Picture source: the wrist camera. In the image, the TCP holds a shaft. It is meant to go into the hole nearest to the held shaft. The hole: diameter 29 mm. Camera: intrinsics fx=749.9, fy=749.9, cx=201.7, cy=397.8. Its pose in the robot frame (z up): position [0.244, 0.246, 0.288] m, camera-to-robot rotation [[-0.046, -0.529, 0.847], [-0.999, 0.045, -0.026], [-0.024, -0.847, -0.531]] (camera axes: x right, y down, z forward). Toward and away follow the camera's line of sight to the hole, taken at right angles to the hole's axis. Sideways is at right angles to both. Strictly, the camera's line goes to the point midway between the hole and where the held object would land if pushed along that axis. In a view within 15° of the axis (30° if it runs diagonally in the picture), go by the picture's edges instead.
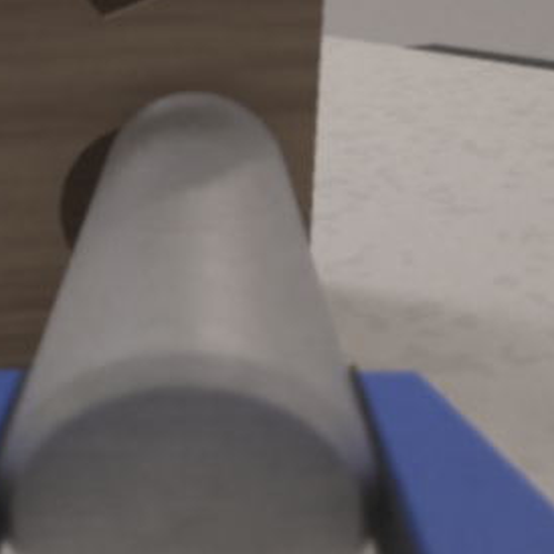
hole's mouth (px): (149, 214)
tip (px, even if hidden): (195, 184)
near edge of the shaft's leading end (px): (165, 107)
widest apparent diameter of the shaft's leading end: 158 px
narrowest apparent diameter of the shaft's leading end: 156 px
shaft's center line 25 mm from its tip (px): (193, 246)
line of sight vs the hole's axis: 18.7°
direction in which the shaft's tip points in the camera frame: [0.00, -0.56, 0.83]
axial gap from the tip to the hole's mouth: 0.2 cm
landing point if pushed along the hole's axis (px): (193, 180)

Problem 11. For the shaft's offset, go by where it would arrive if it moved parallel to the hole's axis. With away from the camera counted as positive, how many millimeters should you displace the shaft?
2 mm

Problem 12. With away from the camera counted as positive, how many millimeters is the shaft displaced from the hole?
-2 mm

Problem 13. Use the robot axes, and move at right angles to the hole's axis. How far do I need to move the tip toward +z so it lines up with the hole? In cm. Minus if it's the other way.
-0.5

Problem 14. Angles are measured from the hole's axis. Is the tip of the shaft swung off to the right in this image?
Yes.

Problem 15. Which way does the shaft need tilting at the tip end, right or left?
Left

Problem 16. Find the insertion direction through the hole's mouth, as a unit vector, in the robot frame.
[0.99, 0.11, 0.00]

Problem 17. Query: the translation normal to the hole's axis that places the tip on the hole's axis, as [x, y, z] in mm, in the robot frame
[-0.8, 7.4, -5.0]

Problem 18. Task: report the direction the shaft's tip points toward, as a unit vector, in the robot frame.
[1.00, -0.05, 0.03]

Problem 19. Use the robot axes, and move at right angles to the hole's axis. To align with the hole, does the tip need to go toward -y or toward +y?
+y
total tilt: 9.3°
